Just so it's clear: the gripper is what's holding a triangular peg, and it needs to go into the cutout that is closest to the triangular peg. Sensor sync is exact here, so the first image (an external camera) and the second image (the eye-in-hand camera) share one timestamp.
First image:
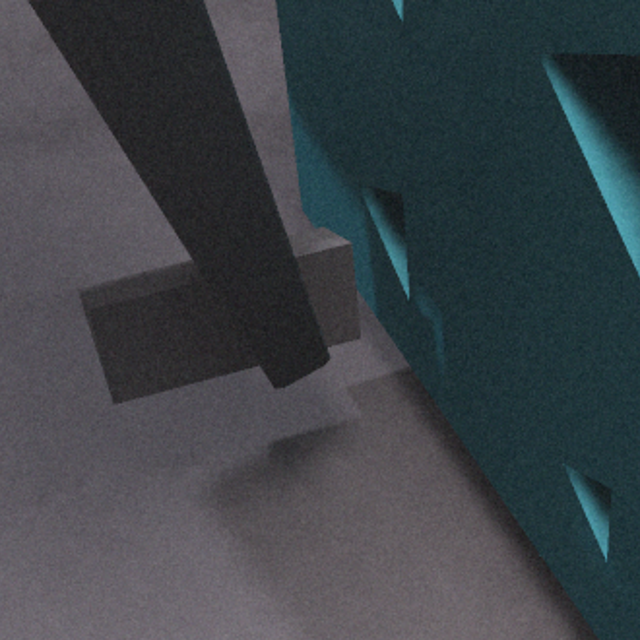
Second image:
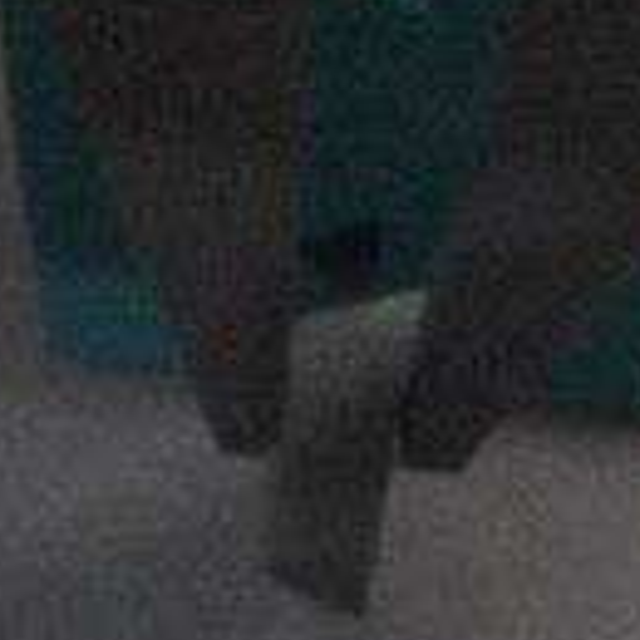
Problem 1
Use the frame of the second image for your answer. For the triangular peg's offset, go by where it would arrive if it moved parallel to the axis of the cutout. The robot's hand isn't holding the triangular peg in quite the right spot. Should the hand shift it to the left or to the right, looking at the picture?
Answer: It should shift it to the left.
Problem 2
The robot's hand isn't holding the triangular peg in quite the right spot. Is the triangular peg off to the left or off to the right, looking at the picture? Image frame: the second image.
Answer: It's off to the right.
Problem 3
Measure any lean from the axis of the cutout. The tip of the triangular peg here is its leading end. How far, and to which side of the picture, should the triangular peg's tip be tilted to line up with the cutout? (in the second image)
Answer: 6° to the left
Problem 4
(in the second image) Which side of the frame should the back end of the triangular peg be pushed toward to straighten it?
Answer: Right
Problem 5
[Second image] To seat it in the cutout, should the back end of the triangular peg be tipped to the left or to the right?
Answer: right
